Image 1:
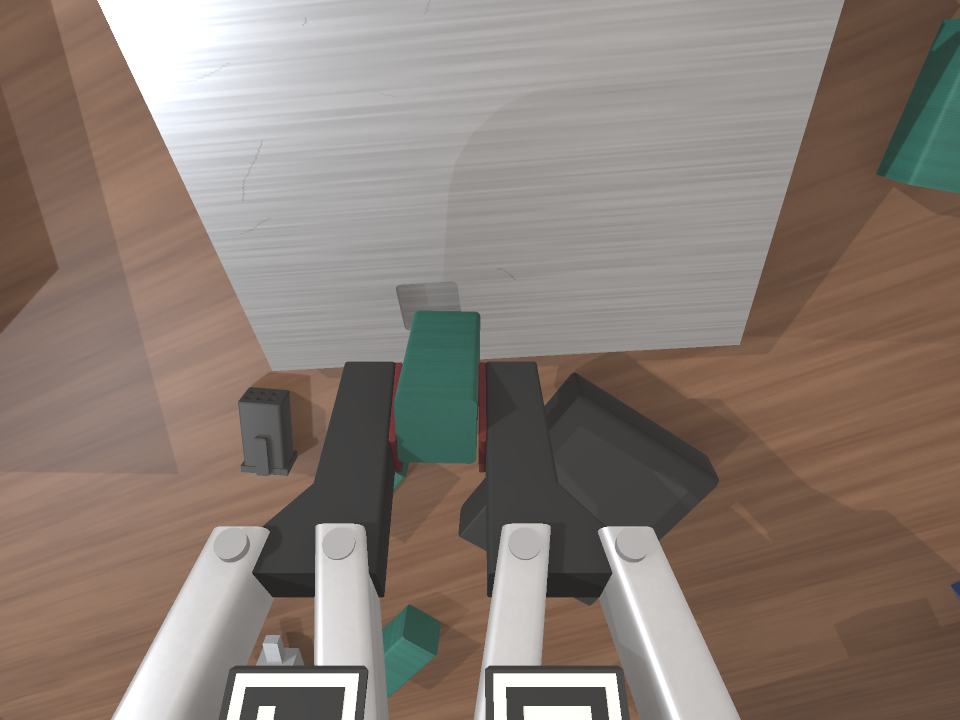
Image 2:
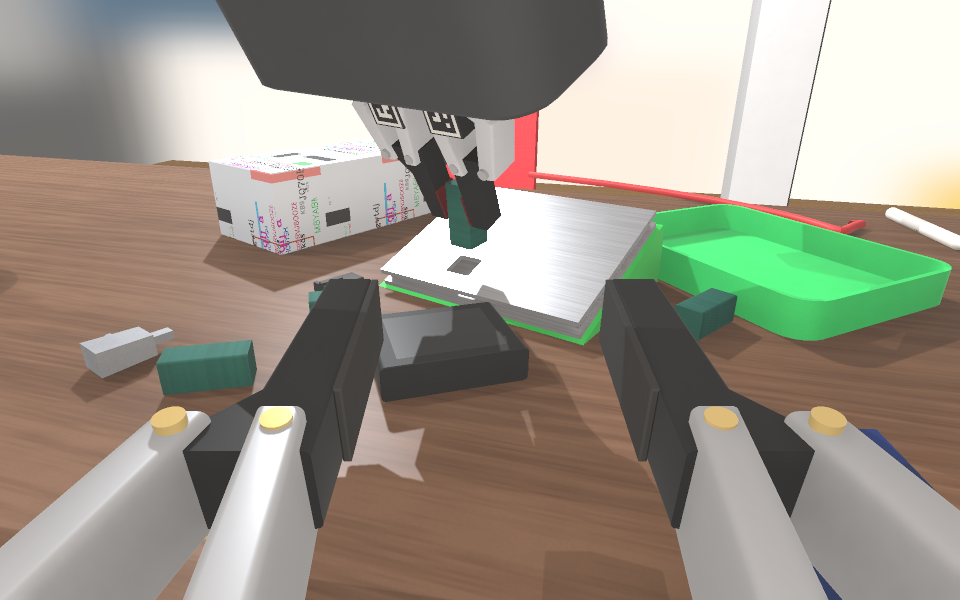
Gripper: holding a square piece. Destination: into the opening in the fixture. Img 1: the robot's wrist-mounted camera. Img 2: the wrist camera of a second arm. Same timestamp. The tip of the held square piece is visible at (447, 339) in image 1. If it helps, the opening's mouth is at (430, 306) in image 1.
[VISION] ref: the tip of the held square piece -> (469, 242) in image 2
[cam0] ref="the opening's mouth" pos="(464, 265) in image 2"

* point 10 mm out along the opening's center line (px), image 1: (427, 338)
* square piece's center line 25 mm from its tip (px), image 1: (438, 414)
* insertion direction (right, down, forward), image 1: [0.01, -0.72, 0.69]
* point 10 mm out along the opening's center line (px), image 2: (459, 248)
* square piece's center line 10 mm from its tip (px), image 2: (467, 222)
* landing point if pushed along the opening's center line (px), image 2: (474, 264)
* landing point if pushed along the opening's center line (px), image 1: (450, 297)
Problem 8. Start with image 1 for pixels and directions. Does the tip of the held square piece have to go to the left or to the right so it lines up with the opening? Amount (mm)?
left, 4 mm
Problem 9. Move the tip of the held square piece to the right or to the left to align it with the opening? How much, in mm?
left, 4 mm
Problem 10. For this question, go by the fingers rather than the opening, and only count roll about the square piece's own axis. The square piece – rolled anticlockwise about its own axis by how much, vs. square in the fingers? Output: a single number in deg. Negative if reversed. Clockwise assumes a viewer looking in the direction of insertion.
0
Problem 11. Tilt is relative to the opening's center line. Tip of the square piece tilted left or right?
Right
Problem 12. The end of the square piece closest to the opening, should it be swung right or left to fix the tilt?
It should be swung left.
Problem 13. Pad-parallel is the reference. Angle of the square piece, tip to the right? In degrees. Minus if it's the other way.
+2
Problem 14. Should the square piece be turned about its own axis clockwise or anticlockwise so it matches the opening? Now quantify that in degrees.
anticlockwise, 5°
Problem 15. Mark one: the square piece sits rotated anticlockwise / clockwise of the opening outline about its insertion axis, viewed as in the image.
clockwise
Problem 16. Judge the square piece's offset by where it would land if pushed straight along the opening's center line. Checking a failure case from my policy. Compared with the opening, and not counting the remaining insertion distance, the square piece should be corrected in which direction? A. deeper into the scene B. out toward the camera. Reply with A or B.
A
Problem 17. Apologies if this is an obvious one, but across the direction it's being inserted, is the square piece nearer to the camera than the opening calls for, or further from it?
nearer
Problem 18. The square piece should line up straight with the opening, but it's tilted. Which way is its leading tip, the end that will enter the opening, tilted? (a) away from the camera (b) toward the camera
a
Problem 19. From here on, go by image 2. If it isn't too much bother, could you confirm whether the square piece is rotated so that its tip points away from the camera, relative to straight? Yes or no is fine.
No
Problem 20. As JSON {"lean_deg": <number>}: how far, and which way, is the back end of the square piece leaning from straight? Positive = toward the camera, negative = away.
{"lean_deg": -10}
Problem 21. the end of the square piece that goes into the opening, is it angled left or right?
left
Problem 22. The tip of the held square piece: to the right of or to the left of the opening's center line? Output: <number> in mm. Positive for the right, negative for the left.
+5
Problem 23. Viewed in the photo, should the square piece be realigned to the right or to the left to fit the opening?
Left
